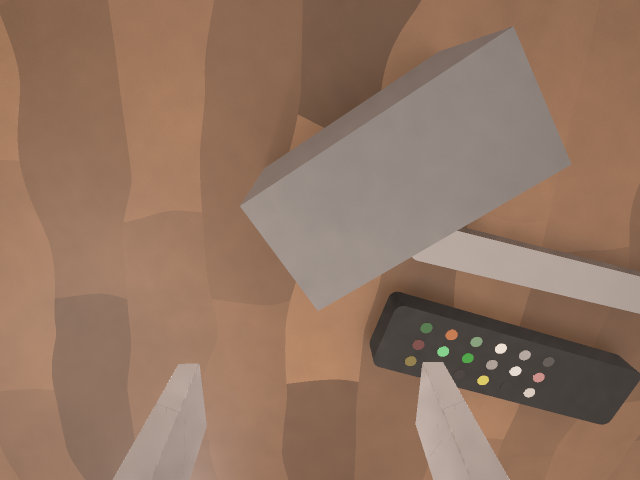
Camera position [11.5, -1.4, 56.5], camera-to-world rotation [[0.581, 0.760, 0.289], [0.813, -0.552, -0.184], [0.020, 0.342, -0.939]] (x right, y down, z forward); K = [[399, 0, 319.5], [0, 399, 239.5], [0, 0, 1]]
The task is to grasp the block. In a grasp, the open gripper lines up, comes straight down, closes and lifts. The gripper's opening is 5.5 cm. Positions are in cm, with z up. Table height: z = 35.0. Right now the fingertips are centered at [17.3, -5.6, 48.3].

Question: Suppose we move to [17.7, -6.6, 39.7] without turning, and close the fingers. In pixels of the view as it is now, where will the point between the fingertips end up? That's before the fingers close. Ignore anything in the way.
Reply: [299, 279]

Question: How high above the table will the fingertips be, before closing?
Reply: 4.7 cm

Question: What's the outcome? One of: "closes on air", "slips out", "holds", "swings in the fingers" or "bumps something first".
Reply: slips out

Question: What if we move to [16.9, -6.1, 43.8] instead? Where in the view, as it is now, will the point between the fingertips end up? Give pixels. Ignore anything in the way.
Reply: [294, 305]

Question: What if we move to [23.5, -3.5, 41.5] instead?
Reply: [430, 353]

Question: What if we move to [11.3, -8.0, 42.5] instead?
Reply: [161, 204]

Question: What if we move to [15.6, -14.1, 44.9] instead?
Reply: [95, 410]

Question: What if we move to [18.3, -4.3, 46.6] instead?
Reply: [367, 353]

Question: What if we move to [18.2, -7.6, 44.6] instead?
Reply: [281, 364]
